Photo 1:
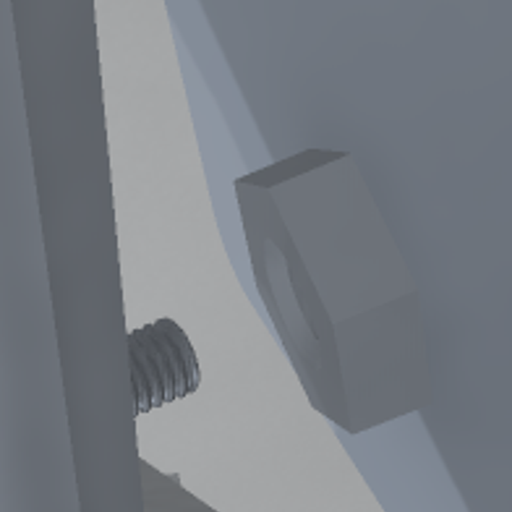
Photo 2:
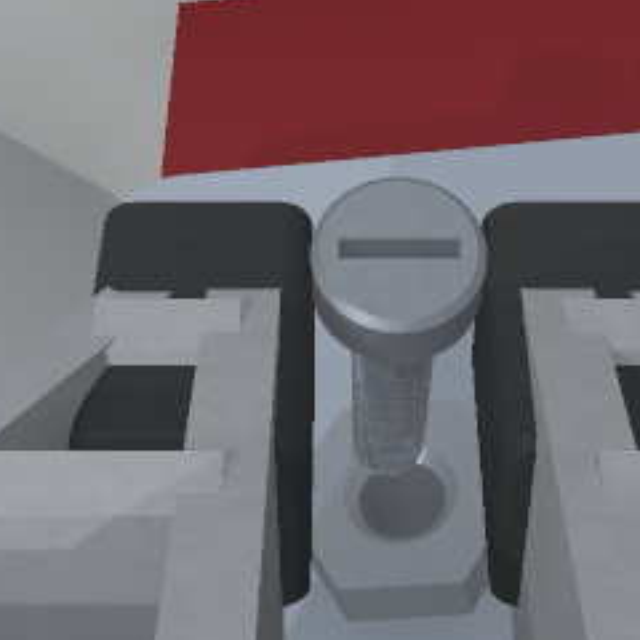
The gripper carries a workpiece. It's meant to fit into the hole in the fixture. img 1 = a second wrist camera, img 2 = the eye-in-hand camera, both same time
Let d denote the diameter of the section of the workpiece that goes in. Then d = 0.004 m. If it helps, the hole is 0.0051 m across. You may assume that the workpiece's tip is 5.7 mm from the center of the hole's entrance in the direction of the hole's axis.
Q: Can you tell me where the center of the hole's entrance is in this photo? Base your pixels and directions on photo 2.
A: [400, 492]
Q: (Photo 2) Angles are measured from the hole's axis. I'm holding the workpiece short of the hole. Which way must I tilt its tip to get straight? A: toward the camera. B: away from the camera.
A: A
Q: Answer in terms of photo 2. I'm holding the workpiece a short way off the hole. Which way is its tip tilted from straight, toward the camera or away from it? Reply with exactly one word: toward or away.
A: away
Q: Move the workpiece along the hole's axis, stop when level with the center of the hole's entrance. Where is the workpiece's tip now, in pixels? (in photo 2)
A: [400, 496]
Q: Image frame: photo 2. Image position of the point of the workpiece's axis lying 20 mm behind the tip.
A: [397, 272]
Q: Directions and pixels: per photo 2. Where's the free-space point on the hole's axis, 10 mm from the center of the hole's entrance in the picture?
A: [376, 394]
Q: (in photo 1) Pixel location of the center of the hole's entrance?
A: [291, 304]
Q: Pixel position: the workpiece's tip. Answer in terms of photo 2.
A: [387, 443]
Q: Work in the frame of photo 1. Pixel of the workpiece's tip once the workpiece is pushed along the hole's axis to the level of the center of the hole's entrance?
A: [294, 308]
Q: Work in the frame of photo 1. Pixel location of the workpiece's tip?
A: [180, 354]
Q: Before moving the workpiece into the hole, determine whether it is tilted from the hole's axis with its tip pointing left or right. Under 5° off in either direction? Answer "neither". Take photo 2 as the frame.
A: left
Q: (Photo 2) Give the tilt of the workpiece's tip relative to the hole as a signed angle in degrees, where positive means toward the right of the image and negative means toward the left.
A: -6°
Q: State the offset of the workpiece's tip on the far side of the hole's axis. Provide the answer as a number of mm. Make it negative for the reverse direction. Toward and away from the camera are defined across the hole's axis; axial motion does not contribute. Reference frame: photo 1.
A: -0.2
